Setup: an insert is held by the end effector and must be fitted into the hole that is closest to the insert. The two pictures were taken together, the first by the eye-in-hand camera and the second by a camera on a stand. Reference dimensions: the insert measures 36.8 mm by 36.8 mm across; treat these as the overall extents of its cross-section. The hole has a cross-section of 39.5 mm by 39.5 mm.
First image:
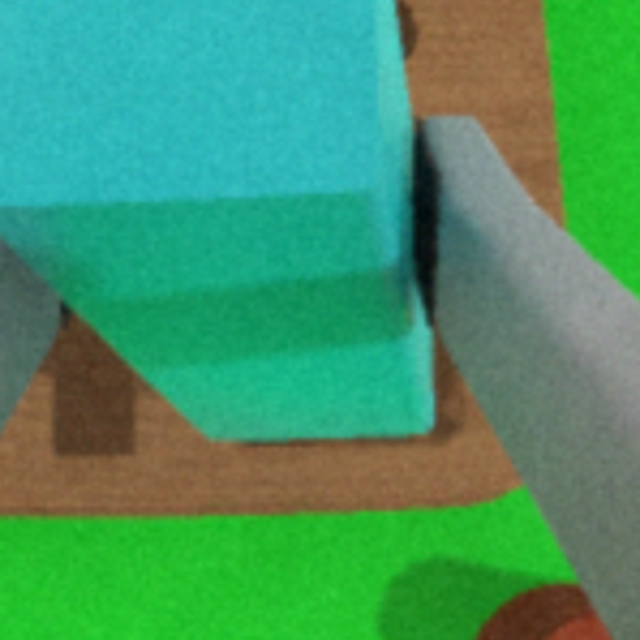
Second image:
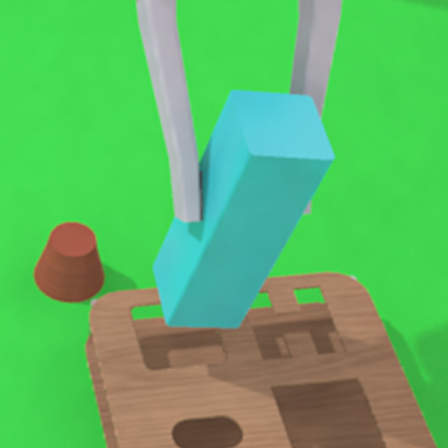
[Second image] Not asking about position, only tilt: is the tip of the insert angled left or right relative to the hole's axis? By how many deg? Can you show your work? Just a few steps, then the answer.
Tip at (195, 295)
50 mm back along its center line: (230, 227)
If it were straight, that would be at (211, 223)
The difference has a component of 18.7 px right
At about 2.27 px/mm, that's 18.7 / 2.27 = 8.2 mm
Its tail end leans asin(8.2 / 50) = 9° that way, so its tip points left
Answer: Left, 9°

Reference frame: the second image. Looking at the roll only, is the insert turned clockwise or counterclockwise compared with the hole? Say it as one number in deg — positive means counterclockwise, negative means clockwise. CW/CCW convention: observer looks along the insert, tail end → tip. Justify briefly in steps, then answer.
Across its tip, its midline runs from (159, 294) to (231, 296)
Matched to the hole, that would run from (159, 295) to (231, 296)
So it's rolled about 1° clockwise
Answer: -1

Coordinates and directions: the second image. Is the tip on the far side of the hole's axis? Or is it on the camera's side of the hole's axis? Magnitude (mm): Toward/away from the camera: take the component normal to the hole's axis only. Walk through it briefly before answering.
Tip at (195, 295), hole at (178, 333)
Gap along the axis ≈ 23.7 mm
Pushed straight in, it lands at (188, 326)
Its miss has a component of 8.6 px away from the camera
Scale that way ≈ 1.59 px/mm
Offset = 8.6 / 1.59 = 5.4 mm
Answer: Far side, 5.4 mm
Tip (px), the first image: (315, 326)
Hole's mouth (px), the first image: (344, 333)
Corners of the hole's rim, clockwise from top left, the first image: (230, 229), (448, 223), (461, 439), (235, 447)
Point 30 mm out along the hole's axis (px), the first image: (356, 296)
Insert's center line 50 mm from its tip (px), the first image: (271, 230)
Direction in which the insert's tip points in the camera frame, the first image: [0.14, 0.45, 0.88]
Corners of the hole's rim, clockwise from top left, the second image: (130, 305), (207, 298), (227, 361), (147, 369)
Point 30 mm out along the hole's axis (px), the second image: (186, 293)
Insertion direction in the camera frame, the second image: [-0.05, 0.67, 0.74]
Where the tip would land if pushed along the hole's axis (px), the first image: (309, 352)

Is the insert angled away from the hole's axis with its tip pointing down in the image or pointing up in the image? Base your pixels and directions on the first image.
Down

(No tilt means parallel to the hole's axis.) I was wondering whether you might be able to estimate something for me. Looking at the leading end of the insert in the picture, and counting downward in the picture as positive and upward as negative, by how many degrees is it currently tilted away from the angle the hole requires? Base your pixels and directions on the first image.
+3°
